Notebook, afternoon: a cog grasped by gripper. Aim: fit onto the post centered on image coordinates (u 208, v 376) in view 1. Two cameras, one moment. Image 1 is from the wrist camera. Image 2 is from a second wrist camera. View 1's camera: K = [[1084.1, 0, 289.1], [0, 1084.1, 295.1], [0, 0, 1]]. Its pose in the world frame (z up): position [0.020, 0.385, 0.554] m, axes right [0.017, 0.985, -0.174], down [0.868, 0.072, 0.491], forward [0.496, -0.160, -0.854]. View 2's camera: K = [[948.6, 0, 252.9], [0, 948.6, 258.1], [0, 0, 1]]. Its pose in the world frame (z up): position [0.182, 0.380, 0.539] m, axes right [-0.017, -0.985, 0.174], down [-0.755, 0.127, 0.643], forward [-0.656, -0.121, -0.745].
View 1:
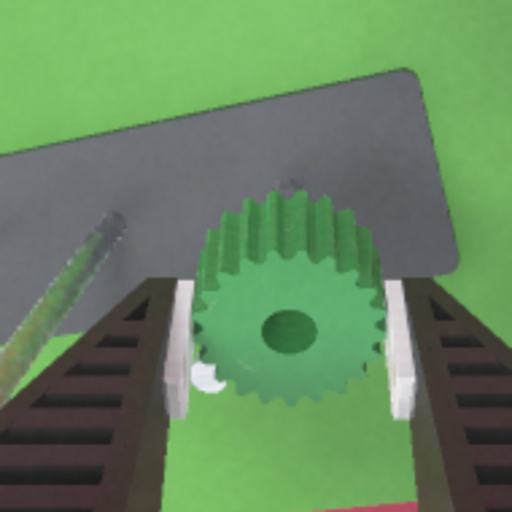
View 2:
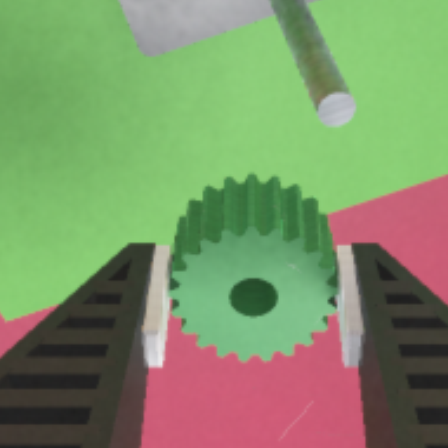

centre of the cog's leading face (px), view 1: (289, 268)
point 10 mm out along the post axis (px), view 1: (191, 416)
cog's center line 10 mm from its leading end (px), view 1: (289, 312)
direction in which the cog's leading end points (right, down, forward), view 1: [0.00, -0.58, 0.82]
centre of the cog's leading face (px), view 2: (253, 241)
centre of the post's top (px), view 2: (336, 109)
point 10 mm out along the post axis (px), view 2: (354, 148)
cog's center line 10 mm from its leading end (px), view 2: (253, 280)
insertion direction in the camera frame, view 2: [-0.17, -0.64, 0.75]
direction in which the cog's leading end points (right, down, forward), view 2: [0.00, -0.58, 0.82]
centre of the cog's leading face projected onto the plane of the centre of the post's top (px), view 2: (250, 231)
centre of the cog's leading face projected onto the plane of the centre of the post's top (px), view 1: (292, 259)

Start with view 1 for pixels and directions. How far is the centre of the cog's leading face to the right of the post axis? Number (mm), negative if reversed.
4.8

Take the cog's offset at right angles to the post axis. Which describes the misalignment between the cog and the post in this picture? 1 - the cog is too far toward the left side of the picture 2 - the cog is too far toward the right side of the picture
2

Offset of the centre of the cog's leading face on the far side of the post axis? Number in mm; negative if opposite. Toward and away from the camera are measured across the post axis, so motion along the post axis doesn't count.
-23.6

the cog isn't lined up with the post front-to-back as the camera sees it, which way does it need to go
back, away from the camera

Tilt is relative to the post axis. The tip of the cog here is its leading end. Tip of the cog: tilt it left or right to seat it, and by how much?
Right by 11.3°

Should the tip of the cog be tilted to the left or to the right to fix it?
The tip should be tilted to the right.

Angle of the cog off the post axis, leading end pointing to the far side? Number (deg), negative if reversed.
-1.8

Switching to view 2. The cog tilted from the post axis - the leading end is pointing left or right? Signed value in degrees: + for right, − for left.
7.9
